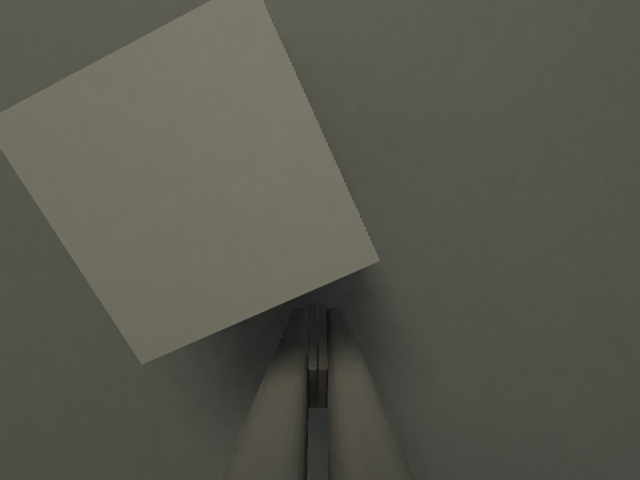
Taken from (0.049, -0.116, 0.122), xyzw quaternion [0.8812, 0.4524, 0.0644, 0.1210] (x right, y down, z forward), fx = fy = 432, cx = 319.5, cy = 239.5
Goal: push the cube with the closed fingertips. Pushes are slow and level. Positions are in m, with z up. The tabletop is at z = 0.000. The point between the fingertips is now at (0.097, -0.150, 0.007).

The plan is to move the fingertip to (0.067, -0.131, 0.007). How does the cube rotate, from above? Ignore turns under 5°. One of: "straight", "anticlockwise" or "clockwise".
anticlockwise

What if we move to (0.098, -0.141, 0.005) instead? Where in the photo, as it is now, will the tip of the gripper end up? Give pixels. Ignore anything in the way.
(345, 307)

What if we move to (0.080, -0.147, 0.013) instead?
(292, 281)
